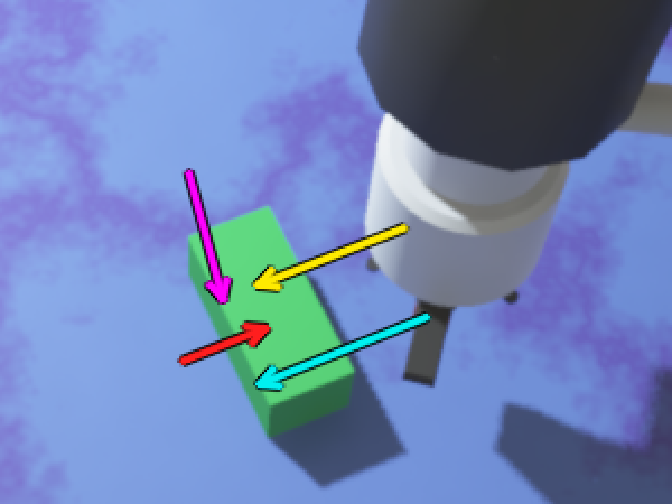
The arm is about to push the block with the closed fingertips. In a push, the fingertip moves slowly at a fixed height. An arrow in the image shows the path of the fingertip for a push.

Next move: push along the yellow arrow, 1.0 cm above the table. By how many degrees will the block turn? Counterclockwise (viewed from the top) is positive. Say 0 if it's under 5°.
30
